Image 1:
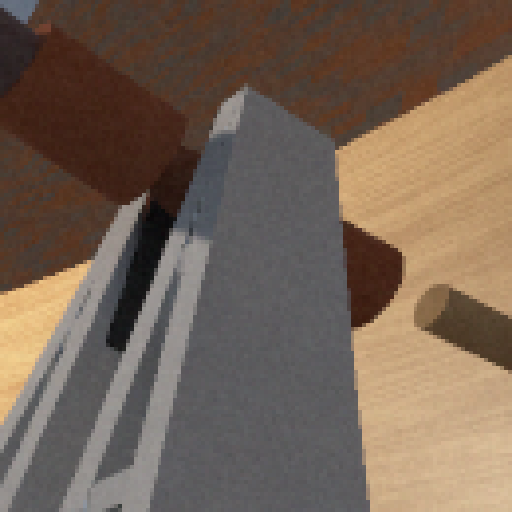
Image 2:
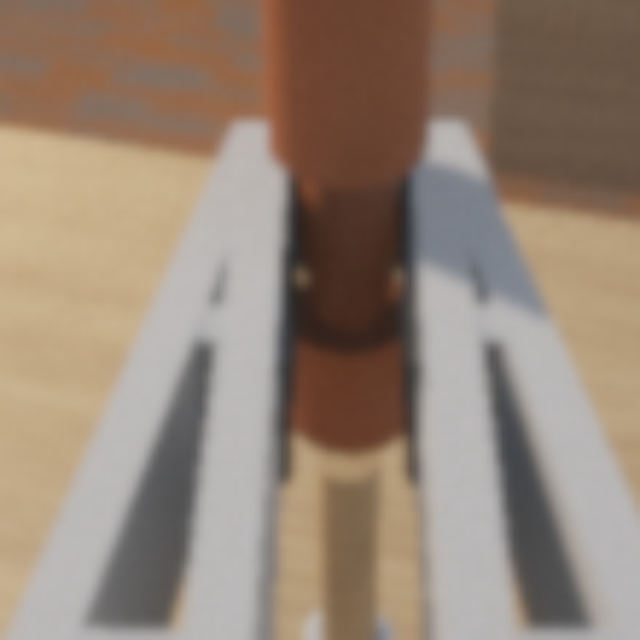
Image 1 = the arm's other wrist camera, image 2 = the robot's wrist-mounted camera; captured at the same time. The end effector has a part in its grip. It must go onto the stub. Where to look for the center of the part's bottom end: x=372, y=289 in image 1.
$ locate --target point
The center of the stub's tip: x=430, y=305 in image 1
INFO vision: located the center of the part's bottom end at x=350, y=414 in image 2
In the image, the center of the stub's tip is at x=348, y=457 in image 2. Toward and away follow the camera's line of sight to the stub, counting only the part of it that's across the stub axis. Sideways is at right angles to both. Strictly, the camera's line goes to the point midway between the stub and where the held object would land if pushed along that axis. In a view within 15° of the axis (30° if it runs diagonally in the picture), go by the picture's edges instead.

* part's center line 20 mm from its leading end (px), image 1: x=202, y=192
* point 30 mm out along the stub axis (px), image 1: x=183, y=162
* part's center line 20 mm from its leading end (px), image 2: x=348, y=212
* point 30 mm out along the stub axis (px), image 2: x=348, y=162
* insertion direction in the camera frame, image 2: [0.00, 0.85, 0.53]
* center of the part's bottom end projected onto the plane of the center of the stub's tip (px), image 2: x=349, y=476
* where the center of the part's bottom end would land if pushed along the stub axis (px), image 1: x=430, y=320
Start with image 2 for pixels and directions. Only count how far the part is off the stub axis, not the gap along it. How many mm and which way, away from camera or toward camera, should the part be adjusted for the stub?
2.2 mm away from the camera.
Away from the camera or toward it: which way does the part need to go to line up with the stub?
away
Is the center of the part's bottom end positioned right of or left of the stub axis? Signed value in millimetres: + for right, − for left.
+0.1
